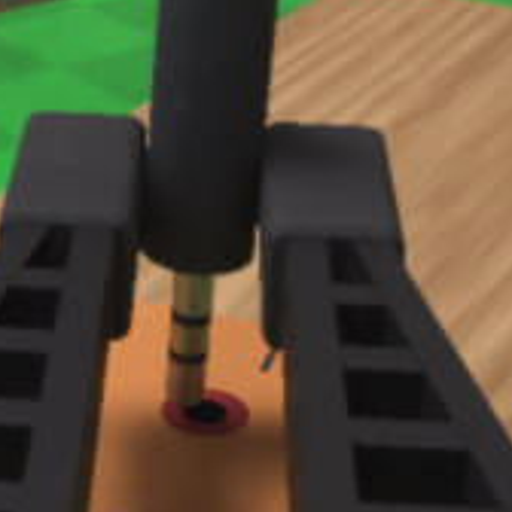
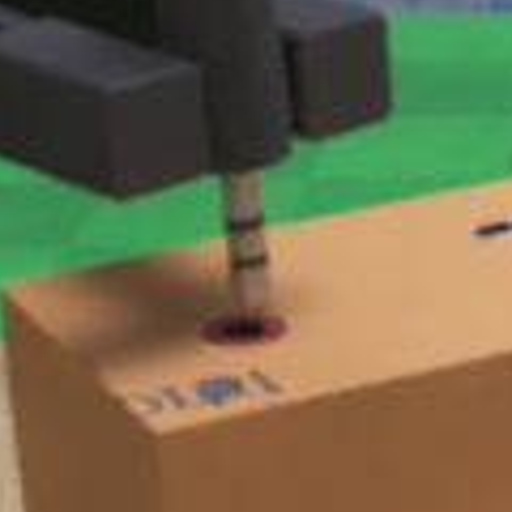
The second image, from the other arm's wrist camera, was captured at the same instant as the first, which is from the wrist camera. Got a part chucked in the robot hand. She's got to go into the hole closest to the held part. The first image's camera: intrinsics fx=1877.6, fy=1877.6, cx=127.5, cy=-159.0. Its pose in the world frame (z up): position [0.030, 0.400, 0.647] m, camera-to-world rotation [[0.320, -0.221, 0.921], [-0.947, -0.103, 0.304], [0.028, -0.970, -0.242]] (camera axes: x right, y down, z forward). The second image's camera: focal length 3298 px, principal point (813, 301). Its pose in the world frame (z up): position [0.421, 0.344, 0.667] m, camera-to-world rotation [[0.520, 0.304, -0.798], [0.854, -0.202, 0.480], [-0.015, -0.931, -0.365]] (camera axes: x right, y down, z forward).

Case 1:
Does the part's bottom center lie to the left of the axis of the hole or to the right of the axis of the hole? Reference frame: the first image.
Left
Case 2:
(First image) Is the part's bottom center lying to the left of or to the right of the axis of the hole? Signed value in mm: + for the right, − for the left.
-2
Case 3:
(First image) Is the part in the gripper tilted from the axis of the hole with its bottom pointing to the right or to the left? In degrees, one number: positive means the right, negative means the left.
-2
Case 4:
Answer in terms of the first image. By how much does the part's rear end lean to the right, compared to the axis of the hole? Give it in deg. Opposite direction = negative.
2
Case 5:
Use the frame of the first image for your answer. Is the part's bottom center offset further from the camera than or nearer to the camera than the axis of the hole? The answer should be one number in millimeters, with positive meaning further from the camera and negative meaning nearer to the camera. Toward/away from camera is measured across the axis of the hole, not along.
-1
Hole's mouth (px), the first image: (205, 411)
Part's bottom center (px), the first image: (184, 399)
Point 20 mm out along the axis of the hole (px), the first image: (214, 195)
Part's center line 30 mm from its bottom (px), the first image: (212, 68)
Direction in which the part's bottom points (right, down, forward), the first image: [-0.07, 0.97, 0.25]
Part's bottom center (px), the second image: (254, 306)
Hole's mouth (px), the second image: (244, 331)
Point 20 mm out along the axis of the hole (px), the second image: (226, 110)
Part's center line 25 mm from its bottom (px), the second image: (221, 32)
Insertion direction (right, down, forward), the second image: [0.02, 0.93, 0.36]
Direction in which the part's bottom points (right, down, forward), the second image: [0.05, 0.92, 0.39]
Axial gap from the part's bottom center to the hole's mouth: 2 mm
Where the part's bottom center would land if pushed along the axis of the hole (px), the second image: (256, 323)
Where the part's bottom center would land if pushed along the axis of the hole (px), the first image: (183, 415)
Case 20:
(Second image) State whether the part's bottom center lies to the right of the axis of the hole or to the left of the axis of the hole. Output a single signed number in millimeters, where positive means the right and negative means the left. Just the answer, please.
1
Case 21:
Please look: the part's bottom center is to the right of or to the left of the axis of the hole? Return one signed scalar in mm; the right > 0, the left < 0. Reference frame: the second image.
1
